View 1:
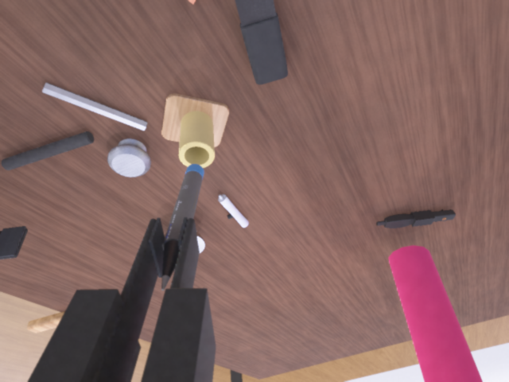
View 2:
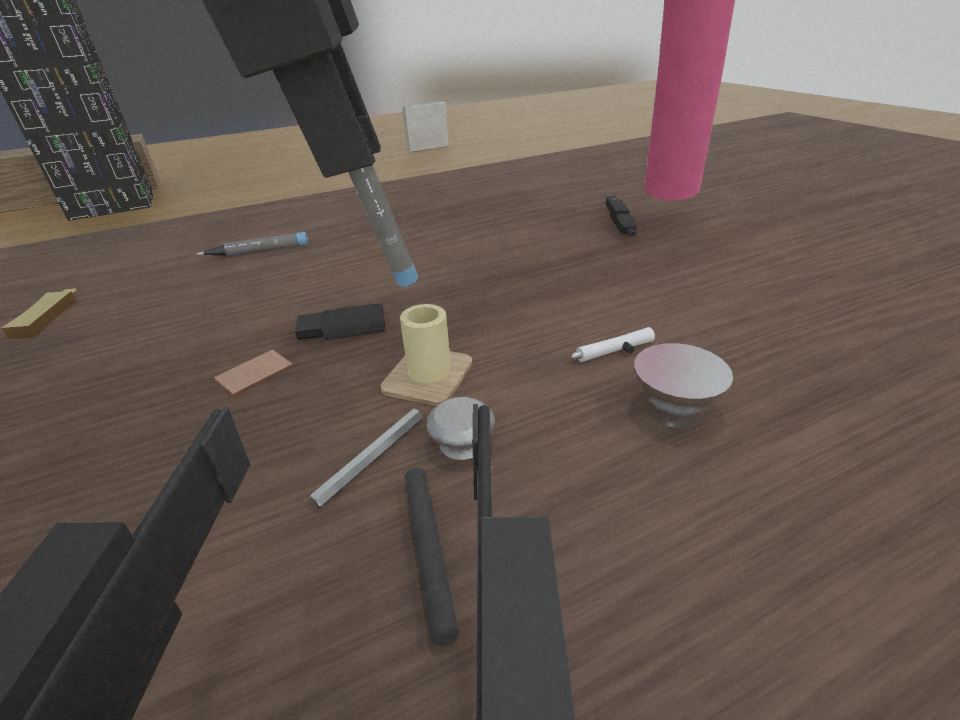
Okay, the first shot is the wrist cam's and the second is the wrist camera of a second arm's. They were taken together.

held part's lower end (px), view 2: (408, 281)
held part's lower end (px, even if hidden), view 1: (195, 170)
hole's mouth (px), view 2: (422, 315)
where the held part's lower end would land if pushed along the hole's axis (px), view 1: (195, 150)

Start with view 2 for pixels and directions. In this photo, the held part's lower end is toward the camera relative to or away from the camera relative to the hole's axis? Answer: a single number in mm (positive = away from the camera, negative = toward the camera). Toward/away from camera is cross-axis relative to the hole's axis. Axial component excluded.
1.0
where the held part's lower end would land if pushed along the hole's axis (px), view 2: (413, 315)

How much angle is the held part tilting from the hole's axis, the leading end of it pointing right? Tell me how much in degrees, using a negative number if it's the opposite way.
13

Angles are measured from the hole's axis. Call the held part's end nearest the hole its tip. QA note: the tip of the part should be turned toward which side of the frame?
Left
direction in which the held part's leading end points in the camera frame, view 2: [0.26, 0.73, 0.64]
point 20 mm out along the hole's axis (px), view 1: (196, 177)
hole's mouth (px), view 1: (196, 156)

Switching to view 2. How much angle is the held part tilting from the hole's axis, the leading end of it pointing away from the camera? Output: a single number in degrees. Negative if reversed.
4

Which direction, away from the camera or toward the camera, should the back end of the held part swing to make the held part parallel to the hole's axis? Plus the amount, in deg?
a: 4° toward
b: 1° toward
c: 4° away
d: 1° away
c
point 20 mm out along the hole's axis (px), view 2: (418, 278)
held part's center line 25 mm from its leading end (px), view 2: (389, 235)
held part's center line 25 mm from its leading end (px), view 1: (188, 194)
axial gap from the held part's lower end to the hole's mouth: 18.7 mm
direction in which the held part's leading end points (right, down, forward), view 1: [0.00, -0.58, 0.82]
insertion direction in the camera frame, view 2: [0.04, 0.81, 0.58]
